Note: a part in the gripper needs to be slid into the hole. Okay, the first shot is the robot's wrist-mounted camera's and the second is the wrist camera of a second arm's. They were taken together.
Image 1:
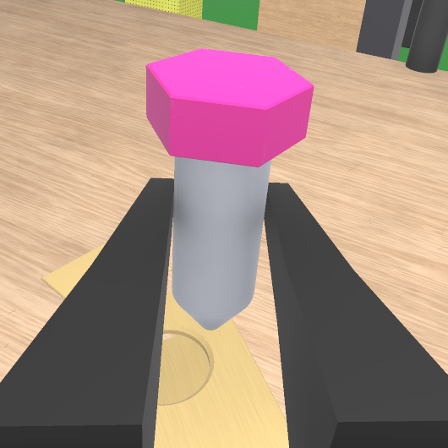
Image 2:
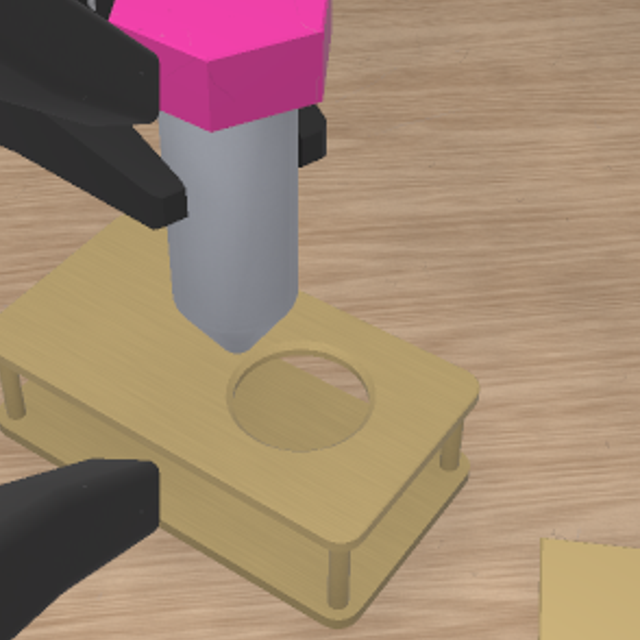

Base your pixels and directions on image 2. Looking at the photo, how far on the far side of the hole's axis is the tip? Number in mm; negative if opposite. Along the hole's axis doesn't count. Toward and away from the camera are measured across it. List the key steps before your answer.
Image 2: tip at [237, 342], hole at [300, 393]
Image 1: tip at [210, 322], hole at [165, 361]
Let g be the gap along the axis, d the offset away from image 2's camera, and s the offset to the right in image 2
s ≈ -14.5 mm
In image 2 it looks 11.6 mm out along the axis: 0.68 g + 0.74 d + 0.02 s = 11.6
In image 1 it looks 12.1 mm out along the axis: 0.62 g - 0.63 d + 0.47 s = 12.1
Solving: g = 24.2 mm, d = -6.2 mm
Final answer: -6.2
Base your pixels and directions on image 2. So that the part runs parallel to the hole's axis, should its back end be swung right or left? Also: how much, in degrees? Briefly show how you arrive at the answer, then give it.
Tip at [237, 342]
50 mm back along its center line: [230, 167]
If it were straight, that would be at [230, 167]
The difference has a component of 0.0 px right
At about 4.96 px/mm, that's 0.0 / 4.96 = 0.0 mm
Its back end leans asin(0.0 / 50) = 0° that way
Final answer: 0 degrees
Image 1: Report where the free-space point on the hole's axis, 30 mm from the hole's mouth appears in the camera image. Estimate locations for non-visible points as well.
[166, 303]
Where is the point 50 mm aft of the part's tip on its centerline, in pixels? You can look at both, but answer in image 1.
[219, 204]
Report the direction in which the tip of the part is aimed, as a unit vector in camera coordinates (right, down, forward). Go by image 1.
[-0.09, 0.87, 0.49]
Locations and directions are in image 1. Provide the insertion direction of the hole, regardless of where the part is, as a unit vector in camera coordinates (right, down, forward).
[-0.09, 0.87, 0.49]
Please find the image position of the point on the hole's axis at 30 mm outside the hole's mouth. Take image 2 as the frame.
[301, 303]
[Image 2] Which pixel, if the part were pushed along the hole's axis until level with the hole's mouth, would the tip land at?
[240, 413]
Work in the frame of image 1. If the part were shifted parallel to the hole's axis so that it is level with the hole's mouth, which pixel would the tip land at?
[207, 368]
